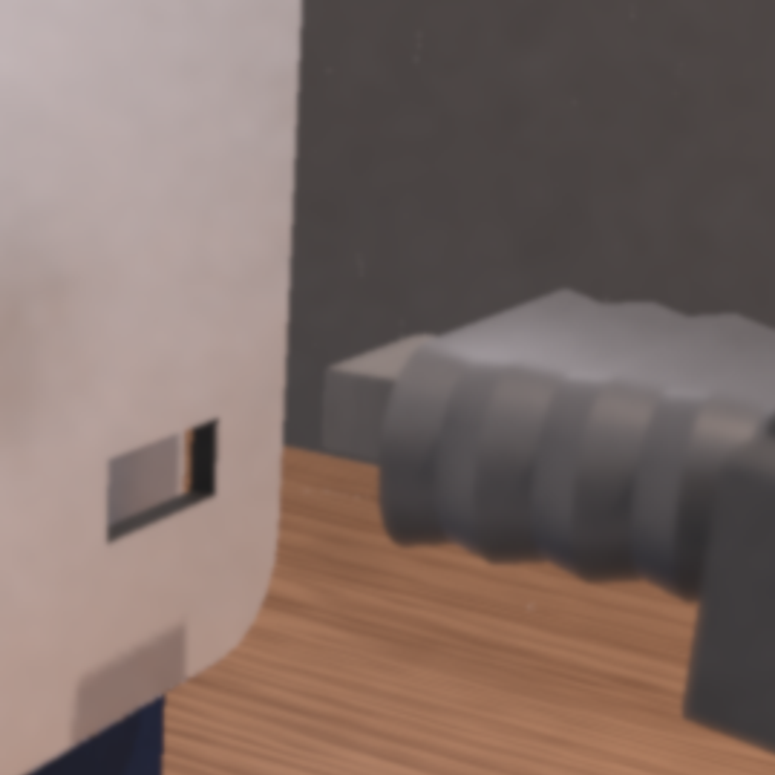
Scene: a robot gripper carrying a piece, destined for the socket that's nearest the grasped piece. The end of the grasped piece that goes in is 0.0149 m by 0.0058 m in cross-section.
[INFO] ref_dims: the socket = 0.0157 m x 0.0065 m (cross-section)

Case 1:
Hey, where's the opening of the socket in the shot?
(164, 478)
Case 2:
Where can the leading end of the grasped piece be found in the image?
(369, 388)
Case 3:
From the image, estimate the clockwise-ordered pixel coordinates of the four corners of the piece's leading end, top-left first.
(325, 368), (413, 335), (409, 406), (322, 445)
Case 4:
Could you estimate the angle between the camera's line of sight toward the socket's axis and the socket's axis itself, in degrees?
59.9 degrees
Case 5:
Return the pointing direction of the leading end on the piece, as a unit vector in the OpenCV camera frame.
[-0.93, -0.16, 0.34]
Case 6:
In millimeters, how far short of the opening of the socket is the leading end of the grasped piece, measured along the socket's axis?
17 mm
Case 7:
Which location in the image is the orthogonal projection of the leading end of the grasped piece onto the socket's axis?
(365, 517)
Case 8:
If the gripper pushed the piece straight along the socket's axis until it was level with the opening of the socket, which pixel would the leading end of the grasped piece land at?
(164, 354)
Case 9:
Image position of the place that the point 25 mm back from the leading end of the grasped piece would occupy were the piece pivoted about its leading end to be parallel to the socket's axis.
(696, 443)
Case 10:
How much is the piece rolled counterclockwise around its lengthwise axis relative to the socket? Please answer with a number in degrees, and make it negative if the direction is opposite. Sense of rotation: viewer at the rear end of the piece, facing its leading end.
0.0
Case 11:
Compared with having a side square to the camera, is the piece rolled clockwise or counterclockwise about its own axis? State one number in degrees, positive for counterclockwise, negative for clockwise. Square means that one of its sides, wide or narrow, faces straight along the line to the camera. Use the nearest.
+14.8
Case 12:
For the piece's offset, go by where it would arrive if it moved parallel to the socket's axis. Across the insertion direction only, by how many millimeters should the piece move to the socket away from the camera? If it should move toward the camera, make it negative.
+3 mm
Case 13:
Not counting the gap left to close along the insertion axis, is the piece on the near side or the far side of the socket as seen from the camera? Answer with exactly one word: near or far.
near
